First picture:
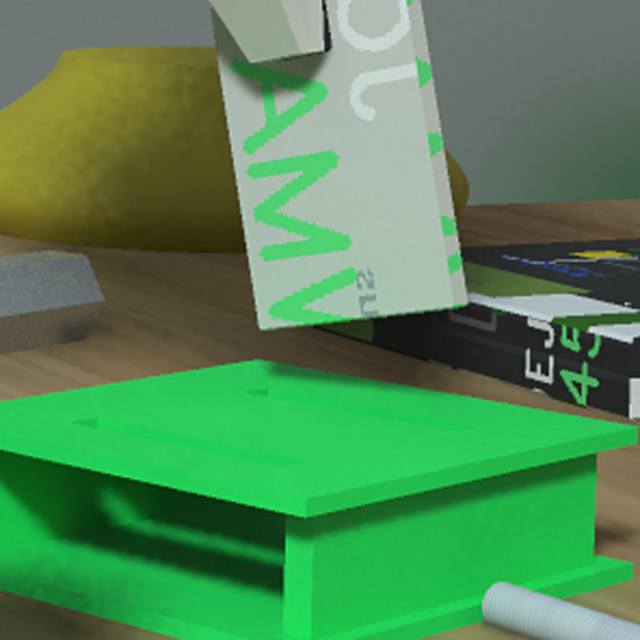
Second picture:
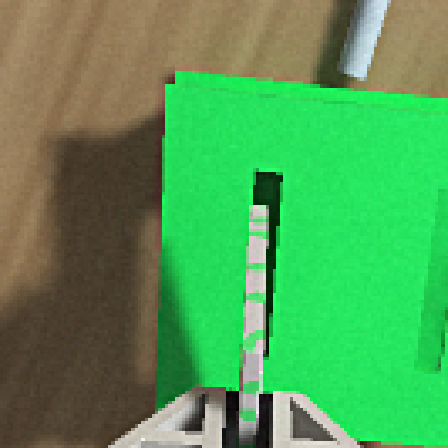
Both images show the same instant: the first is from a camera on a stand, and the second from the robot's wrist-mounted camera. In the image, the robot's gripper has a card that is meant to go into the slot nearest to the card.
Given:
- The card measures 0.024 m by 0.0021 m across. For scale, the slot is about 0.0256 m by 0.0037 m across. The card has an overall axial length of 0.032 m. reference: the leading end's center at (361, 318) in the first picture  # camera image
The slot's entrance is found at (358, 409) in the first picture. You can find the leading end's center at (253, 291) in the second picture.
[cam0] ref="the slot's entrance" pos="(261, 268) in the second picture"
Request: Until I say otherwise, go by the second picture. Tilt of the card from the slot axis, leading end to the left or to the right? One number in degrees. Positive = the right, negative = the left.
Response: -2
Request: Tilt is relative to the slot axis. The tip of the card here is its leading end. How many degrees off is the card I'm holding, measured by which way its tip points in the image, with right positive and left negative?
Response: -2°
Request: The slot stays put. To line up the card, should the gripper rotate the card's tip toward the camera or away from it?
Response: Rotate the tip 12° away from the camera.
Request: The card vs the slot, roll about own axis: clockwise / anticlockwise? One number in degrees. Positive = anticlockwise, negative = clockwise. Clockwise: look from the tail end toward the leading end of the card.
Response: 0
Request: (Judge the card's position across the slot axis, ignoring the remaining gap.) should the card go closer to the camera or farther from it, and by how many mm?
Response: closer to the camera, 0.7 mm
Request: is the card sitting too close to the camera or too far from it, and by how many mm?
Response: too far from the camera, 0.7 mm
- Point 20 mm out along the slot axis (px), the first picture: (364, 198)
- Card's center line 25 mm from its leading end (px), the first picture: (320, 57)
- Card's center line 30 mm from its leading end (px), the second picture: (246, 434)
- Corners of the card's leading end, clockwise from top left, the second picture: (250, 204), (268, 205), (255, 370), (239, 369)
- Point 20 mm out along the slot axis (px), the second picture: (257, 317)
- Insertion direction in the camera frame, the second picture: [-0.06, -0.45, 0.89]
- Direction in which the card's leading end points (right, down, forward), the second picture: [-0.05, -0.63, 0.77]
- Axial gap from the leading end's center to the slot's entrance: 8.5 mm
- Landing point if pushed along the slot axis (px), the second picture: (255, 272)
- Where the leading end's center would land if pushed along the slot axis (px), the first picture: (358, 407)
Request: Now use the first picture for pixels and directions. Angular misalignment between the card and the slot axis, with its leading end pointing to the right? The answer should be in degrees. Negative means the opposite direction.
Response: 10
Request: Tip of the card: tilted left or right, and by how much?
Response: Right by 10°
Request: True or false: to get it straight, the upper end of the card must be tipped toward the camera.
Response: True
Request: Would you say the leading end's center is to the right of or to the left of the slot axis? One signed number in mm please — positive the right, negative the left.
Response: 0.0
